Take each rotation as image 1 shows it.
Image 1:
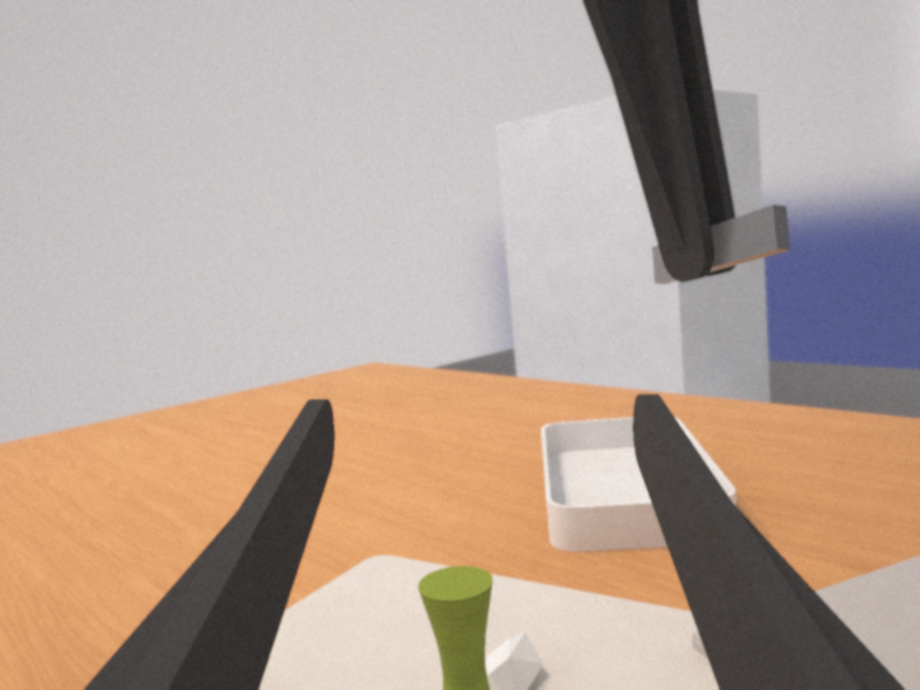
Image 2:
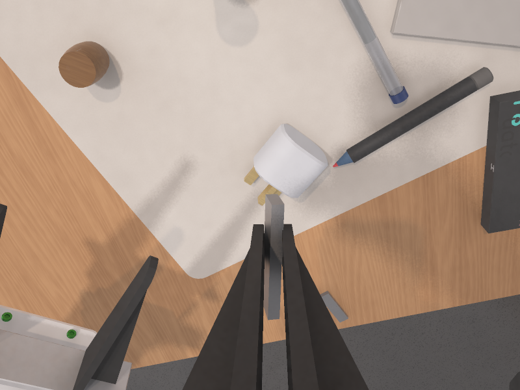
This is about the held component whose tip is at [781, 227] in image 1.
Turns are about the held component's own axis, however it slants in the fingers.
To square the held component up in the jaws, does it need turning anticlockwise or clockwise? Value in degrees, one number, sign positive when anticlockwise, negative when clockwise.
+12
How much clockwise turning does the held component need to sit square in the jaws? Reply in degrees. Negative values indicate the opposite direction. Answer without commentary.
-12
